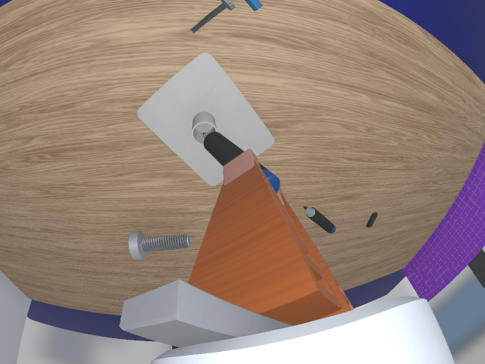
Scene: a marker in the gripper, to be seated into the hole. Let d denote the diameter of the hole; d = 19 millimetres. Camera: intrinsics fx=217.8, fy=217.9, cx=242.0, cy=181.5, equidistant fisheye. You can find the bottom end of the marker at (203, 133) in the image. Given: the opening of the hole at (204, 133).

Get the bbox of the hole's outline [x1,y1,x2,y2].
[193, 122, 215, 143]
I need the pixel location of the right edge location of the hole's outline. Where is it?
(215, 132)
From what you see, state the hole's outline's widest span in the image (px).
23
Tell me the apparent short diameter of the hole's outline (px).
21
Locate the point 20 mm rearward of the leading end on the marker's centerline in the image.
(213, 141)
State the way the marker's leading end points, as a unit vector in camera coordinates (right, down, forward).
[-0.51, -0.50, 0.70]
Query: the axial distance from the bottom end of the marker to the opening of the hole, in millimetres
2
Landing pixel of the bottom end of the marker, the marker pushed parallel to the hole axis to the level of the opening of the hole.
(203, 132)
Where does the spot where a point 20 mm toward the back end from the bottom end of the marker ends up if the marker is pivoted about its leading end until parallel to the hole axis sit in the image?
(204, 143)
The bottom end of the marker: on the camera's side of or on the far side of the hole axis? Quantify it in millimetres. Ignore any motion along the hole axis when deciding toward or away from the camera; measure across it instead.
1 mm to the camera's side
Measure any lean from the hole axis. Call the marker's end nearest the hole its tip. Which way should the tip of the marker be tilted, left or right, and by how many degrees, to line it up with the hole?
Right, 21 degrees
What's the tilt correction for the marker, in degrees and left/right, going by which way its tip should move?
21° right
